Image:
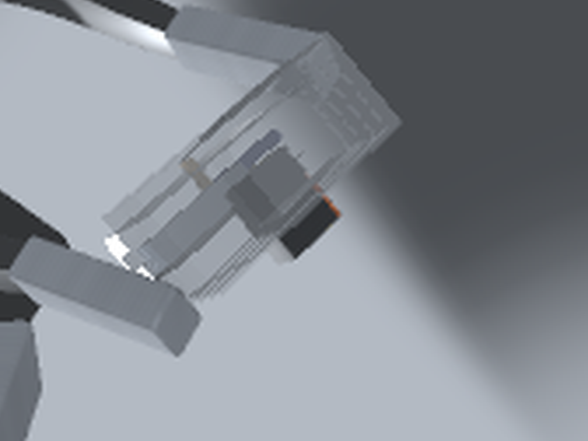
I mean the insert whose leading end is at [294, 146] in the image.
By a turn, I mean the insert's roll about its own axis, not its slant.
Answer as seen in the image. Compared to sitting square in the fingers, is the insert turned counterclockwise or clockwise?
Clockwise
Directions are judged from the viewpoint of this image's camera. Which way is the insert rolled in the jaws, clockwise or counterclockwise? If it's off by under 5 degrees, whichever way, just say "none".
Clockwise
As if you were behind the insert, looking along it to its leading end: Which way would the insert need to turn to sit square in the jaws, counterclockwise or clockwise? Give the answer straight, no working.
Clockwise
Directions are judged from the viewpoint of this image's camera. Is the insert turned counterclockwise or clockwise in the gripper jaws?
Clockwise
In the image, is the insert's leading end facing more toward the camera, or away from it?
Toward
